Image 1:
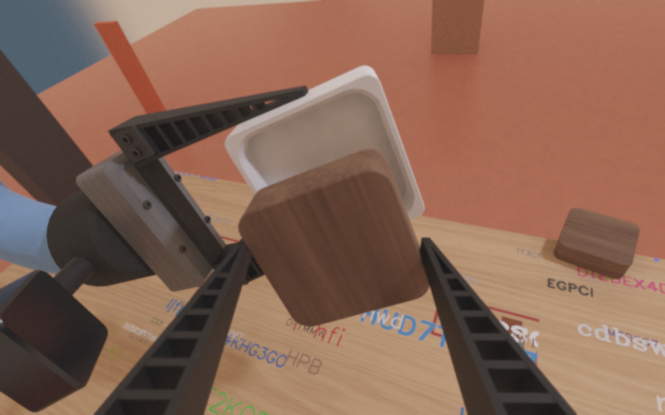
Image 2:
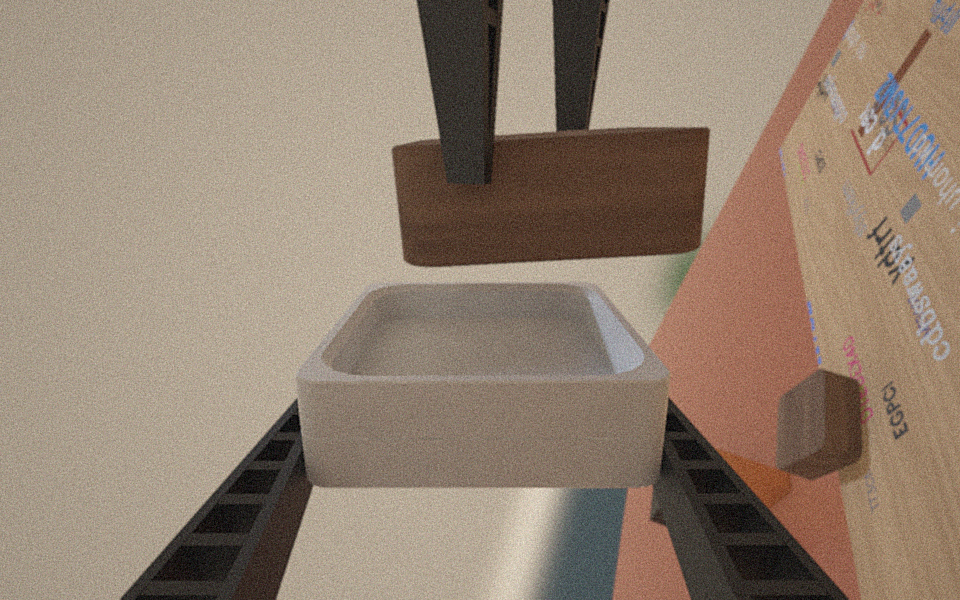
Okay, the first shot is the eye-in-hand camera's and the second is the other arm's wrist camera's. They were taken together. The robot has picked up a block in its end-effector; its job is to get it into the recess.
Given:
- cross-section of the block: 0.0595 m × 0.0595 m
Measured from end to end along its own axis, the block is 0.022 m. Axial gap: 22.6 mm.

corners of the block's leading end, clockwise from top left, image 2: [429, 217], [629, 206], [714, 253], [397, 270]
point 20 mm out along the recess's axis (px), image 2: [482, 241]
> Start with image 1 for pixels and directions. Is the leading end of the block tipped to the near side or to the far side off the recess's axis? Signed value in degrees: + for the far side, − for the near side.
+2
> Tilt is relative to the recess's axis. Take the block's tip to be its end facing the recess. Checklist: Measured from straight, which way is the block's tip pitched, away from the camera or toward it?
The tip is pitched 2° away from the camera.
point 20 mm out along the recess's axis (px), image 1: [328, 199]
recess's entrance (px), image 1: [329, 179]
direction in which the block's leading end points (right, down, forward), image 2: [0.06, 0.95, 0.32]
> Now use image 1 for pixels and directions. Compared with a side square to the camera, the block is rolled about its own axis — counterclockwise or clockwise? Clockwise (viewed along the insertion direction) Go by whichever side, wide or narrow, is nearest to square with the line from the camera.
counterclockwise
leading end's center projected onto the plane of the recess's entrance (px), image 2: [536, 319]
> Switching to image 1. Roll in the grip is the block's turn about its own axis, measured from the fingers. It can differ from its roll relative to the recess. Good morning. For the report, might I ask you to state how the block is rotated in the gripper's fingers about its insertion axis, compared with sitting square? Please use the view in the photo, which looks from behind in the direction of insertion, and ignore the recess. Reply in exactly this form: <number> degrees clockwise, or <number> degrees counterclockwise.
23 degrees counterclockwise
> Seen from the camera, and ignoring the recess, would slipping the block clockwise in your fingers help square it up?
Yes
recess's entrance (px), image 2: [482, 318]
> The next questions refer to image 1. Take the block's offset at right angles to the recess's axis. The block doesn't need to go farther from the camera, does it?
No, it doesn't.
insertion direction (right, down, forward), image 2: [0.00, 0.96, 0.29]
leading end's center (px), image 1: [338, 228]
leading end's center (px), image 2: [539, 231]
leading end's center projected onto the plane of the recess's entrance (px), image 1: [338, 203]
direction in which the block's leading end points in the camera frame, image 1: [0.06, -0.46, 0.88]
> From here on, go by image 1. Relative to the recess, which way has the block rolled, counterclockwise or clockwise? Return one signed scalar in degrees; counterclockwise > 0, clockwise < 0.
-1
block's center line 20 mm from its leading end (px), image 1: [336, 255]
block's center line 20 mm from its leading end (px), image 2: [537, 145]
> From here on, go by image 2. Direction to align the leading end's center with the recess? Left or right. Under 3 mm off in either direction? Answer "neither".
left
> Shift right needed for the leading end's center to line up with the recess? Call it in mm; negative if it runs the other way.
-14
